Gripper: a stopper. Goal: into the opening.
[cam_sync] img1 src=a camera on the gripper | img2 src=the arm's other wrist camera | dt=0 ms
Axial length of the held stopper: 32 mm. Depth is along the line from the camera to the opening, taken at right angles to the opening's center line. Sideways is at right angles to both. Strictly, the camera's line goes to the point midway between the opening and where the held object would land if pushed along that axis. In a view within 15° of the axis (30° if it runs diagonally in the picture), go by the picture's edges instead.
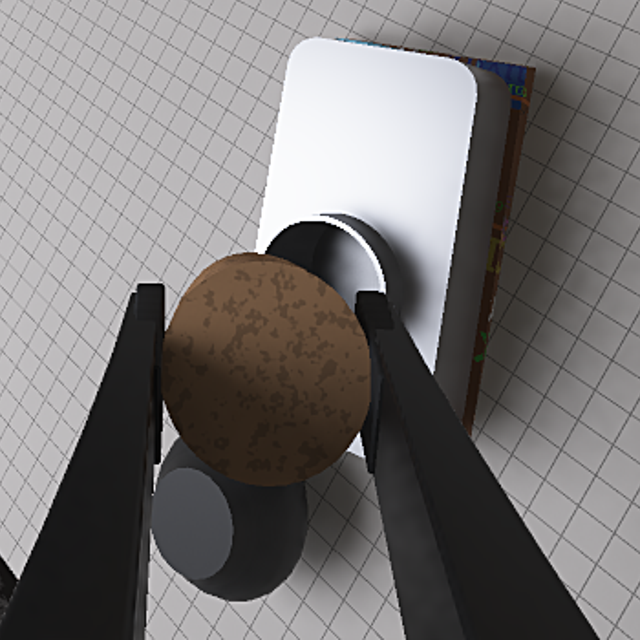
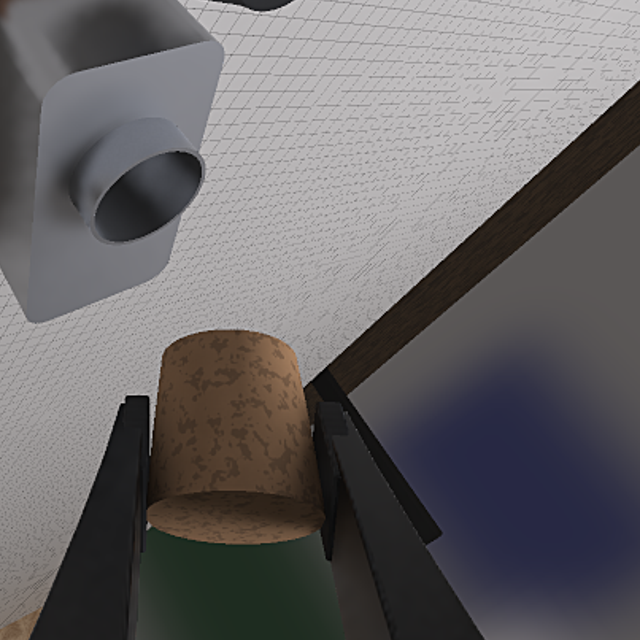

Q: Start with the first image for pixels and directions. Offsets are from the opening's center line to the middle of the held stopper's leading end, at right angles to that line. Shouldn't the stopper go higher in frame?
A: Yes
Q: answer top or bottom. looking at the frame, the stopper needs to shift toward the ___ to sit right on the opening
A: top
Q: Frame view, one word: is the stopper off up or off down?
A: down
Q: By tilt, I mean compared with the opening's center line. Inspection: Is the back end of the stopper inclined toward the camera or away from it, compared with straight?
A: The back end is inclined 31° toward the camera.
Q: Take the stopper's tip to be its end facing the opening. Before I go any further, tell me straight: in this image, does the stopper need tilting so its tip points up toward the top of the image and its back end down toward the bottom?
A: No
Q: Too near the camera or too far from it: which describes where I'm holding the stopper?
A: Too near the camera.
